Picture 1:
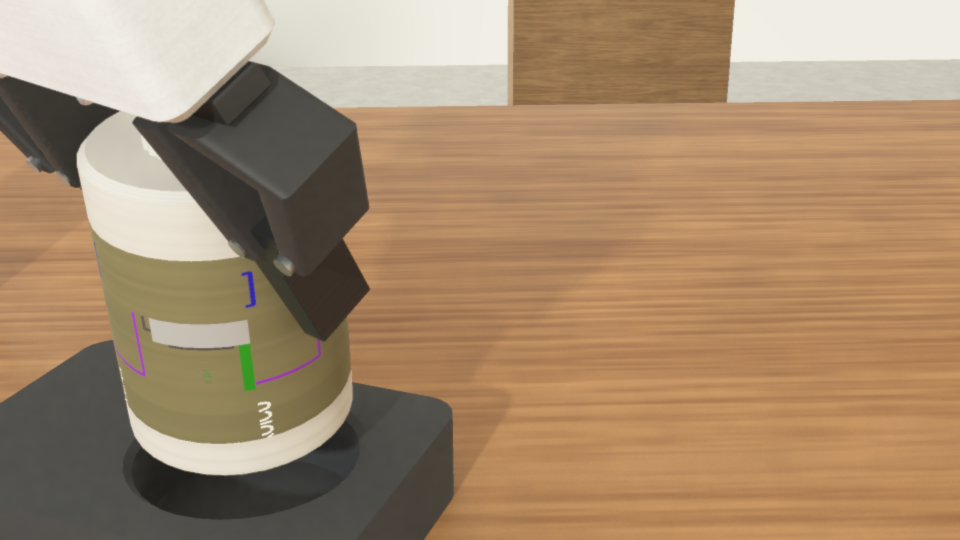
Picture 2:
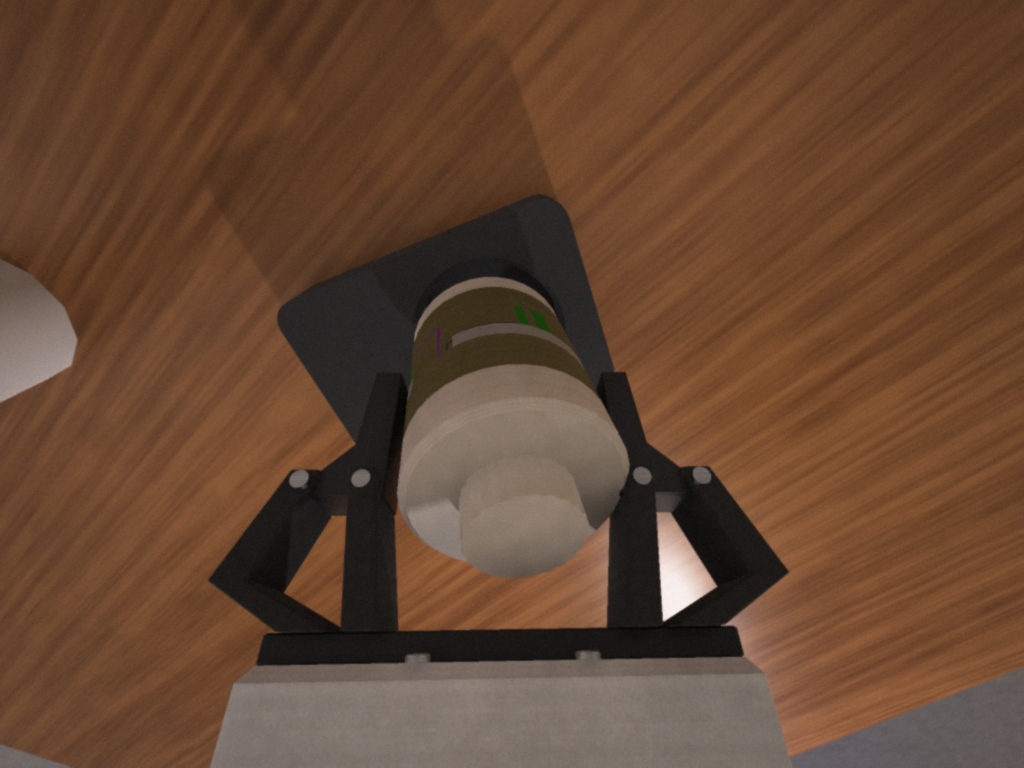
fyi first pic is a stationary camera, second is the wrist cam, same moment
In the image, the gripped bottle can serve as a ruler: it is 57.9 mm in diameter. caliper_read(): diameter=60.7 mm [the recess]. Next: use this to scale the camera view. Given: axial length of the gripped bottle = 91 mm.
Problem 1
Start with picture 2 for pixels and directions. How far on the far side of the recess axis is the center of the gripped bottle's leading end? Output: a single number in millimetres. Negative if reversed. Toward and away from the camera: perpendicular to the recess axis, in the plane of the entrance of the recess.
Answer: -0.4

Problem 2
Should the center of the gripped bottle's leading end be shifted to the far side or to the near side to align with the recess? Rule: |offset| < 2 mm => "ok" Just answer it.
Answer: ok

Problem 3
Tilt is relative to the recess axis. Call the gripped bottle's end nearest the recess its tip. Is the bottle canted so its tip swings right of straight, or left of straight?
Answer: Left

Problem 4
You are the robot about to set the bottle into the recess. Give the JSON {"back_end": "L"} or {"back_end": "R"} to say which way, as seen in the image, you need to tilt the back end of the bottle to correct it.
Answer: {"back_end": "L"}

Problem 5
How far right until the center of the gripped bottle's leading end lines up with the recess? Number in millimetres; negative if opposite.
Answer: 0.0

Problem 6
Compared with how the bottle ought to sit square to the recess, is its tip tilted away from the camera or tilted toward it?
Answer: Toward it

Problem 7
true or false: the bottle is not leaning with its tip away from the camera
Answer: true
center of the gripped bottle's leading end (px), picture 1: (244,405)
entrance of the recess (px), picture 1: (247,448)
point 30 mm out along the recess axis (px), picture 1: (236,349)
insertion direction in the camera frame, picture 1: [0.01, 0.92, 0.39]
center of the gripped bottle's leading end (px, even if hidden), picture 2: (488,346)
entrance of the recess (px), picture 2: (489,335)
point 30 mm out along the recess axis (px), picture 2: (487,364)
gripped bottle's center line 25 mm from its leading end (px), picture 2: (495,379)
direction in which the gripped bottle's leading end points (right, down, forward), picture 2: [-0.14, -0.55, 0.83]
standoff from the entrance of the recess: 13.0 mm
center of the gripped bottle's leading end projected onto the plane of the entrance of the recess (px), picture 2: (489,334)
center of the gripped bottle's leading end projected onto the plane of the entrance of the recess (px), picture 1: (248,447)

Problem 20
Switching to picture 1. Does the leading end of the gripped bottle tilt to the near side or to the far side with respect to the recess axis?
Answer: far side

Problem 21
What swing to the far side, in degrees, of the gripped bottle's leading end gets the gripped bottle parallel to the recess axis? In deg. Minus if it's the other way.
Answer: -9
